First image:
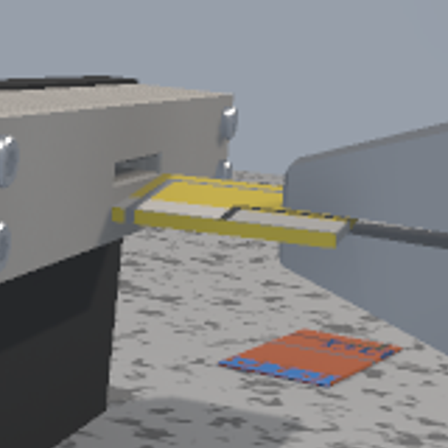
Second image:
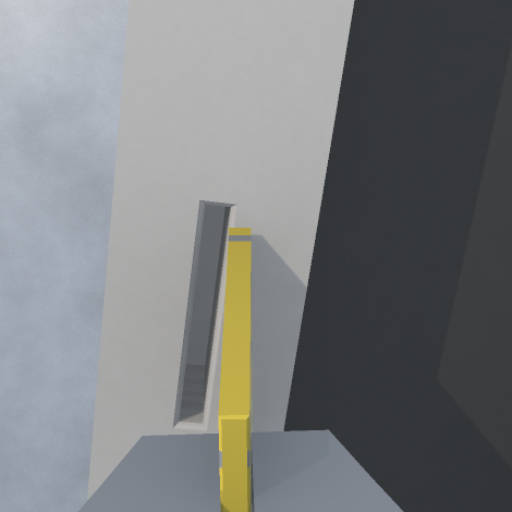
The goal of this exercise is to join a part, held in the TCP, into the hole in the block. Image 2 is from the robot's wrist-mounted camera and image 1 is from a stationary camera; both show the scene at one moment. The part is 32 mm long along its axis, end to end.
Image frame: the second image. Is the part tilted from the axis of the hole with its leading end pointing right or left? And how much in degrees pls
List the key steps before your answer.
Leading end at (241, 336)
20 mm back along its center line: (238, 456)
If it were straight, that would be at (244, 450)
The difference has a component of 5.9 px left
At about 12.18 px/mm, that's 5.9 / 12.18 = 0.5 mm
Its back end leans asin(0.5 / 20) = 1° that way, so its leading end points right
=> Right, 1 degree
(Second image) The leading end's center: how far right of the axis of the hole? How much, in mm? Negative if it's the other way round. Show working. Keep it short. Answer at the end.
Leading end at (241, 336), hole at (203, 321)
Gap along the axis ≈ 0.5 mm
Pushed straight in, it lands at (241, 334)
Its miss has a component of 37.8 px right
Scale that way ≈ 10.04 px/mm
Offset = 37.8 / 10.04 = 3.8 mm
=> 3.8
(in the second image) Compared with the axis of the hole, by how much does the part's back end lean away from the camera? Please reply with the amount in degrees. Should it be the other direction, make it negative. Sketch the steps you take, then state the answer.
If it were straight, the part would be seen about 28° from end-on
It's seen about 30° from end-on
Its back end leans 30 - 28 = 2° away from the camera, so its leading end points towards the camera
=> 2
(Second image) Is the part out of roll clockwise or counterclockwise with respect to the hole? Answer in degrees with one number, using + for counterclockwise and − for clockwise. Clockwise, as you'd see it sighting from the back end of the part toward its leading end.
8
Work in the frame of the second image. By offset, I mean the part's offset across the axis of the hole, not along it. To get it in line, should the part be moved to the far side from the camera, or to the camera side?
To the camera side, 1.5 mm.
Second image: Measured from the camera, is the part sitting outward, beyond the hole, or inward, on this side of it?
Outward
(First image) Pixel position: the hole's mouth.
(138, 169)
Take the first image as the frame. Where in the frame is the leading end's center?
(137, 196)
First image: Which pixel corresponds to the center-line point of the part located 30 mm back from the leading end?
(338, 219)
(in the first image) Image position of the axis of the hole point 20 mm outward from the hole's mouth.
(271, 186)
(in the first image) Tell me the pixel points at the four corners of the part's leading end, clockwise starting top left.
(111, 206), (162, 173), (161, 186), (110, 221)
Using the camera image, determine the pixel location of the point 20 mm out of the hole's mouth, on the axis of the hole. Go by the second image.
(198, 432)
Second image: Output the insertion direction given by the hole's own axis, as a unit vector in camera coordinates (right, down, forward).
[-0.09, -0.39, 0.92]
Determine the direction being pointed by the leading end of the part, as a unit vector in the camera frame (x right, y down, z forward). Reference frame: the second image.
[-0.06, -0.41, 0.91]
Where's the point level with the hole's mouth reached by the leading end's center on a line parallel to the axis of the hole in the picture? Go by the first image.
(134, 195)
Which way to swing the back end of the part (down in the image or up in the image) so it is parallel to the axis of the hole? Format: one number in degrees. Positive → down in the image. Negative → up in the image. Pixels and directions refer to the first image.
1
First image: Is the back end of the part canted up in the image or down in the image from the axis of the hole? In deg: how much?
Up, 1 degree
